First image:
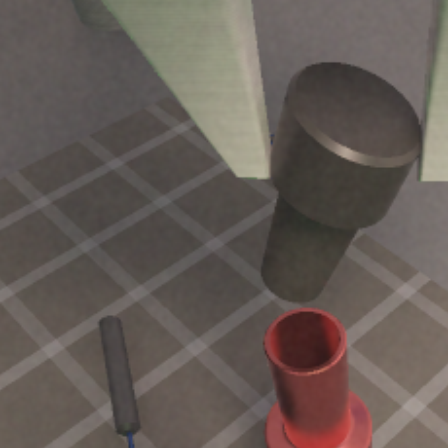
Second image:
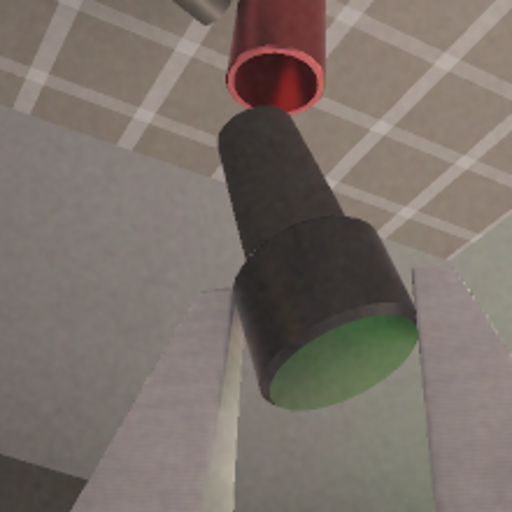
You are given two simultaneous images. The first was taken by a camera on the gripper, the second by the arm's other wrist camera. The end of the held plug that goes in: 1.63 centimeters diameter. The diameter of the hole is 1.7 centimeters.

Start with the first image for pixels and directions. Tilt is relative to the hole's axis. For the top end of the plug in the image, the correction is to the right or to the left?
left
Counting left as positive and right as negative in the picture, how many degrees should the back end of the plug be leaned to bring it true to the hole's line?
20°
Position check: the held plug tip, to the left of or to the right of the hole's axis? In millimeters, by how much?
left, 0.6 mm
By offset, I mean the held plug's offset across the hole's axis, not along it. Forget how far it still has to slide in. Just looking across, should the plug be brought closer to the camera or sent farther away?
closer
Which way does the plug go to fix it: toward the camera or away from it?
Toward the camera, 4.7 mm.
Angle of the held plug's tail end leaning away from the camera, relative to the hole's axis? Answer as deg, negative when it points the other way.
-6
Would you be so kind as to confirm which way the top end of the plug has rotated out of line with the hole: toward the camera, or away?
Toward
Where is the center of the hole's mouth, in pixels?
(305, 339)
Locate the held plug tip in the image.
(293, 276)
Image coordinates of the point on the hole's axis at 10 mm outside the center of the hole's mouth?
(301, 312)
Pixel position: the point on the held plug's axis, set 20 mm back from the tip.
(319, 211)
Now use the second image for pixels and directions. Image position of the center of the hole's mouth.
(275, 84)
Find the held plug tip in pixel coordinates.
(256, 135)
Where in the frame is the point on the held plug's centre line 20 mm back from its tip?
(291, 225)
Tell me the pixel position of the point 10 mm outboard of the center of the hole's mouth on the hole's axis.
(272, 121)
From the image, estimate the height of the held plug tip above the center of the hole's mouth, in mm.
16.9 mm
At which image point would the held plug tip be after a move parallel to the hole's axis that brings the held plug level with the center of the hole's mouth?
(262, 69)
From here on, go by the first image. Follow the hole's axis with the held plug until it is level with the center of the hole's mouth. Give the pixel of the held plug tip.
(300, 324)
